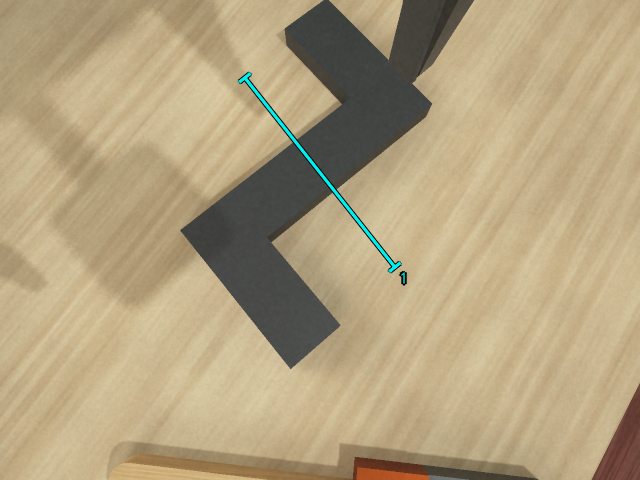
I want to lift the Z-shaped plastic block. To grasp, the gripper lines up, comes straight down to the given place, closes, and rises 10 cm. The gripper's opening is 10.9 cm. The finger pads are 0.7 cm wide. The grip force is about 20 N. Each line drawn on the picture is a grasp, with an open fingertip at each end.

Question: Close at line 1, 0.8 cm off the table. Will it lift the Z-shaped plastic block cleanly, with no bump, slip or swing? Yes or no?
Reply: Yes
